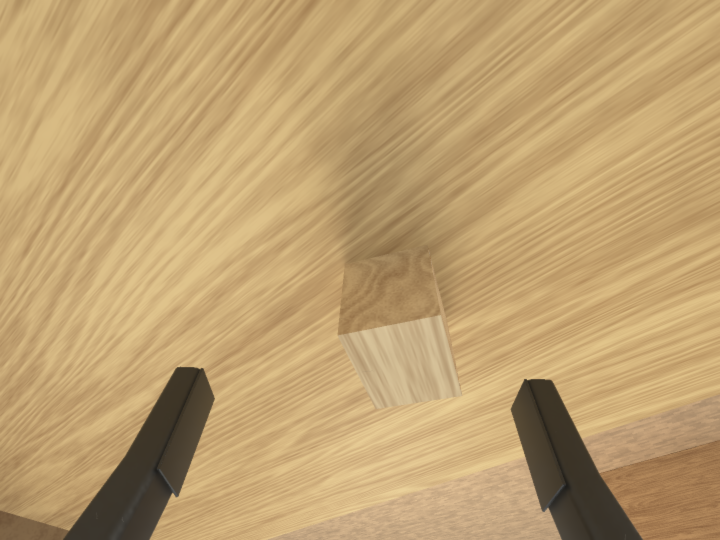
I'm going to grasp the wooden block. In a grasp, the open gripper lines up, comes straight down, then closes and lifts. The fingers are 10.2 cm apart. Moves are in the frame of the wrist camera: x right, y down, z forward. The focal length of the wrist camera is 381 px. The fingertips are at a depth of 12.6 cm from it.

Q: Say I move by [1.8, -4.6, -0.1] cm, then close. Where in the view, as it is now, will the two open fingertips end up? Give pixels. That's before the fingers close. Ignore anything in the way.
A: [261, 245] and [571, 254]

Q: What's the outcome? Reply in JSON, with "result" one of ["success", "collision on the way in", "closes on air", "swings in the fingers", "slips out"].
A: {"result": "closes on air"}
